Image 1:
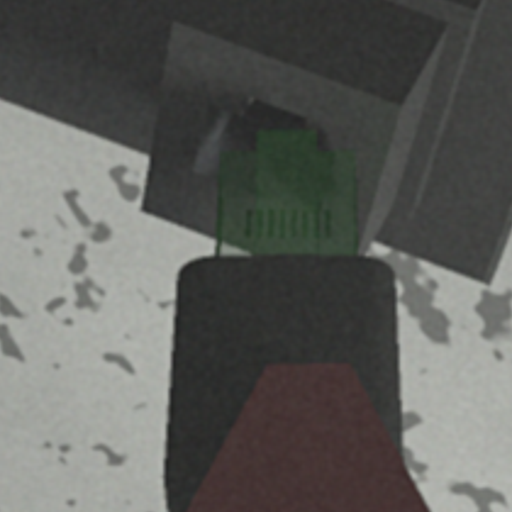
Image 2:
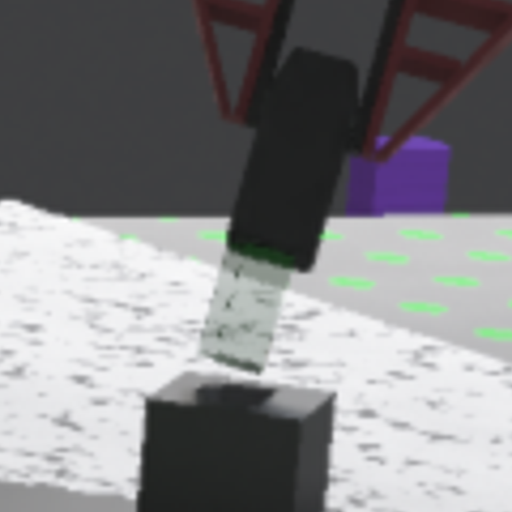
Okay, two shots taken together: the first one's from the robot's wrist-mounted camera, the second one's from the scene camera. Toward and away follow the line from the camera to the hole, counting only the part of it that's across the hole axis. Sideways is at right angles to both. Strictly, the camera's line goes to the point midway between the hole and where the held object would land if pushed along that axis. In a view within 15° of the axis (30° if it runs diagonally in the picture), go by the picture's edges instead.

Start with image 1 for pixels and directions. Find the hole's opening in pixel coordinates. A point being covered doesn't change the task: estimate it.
[263, 161]

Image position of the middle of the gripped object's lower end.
[288, 177]

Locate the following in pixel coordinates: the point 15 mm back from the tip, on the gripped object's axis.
[286, 303]

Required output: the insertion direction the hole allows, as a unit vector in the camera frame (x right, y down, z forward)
[0.33, -0.64, 0.70]

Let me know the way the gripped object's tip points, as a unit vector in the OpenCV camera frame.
[0.02, -0.80, 0.60]

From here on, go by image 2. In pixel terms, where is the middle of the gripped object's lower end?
[238, 364]

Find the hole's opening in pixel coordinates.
[242, 394]

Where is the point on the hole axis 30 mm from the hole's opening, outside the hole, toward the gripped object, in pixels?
[263, 165]

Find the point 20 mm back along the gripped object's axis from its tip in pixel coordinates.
[279, 218]

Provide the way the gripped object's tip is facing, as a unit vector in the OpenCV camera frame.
[-0.29, 0.95, -0.14]

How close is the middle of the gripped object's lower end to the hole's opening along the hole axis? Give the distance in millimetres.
3 mm

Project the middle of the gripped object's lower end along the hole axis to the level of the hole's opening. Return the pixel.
[235, 388]

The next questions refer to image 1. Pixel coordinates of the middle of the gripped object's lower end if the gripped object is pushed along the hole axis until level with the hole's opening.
[300, 159]

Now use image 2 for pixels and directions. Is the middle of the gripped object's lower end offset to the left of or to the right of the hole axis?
left

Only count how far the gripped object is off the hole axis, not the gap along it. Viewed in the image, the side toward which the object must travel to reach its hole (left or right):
Right

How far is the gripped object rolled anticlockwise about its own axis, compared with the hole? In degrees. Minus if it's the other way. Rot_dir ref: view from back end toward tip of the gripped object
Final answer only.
11

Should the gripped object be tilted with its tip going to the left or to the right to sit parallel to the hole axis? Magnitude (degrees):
11° right

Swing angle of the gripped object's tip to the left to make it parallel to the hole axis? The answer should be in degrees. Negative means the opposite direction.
-11

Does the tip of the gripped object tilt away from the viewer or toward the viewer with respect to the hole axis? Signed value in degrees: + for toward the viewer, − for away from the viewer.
18

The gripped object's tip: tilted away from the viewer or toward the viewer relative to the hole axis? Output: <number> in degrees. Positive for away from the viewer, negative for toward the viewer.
-18

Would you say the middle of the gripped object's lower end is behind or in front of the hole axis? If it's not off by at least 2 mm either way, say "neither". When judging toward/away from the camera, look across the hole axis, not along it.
behind
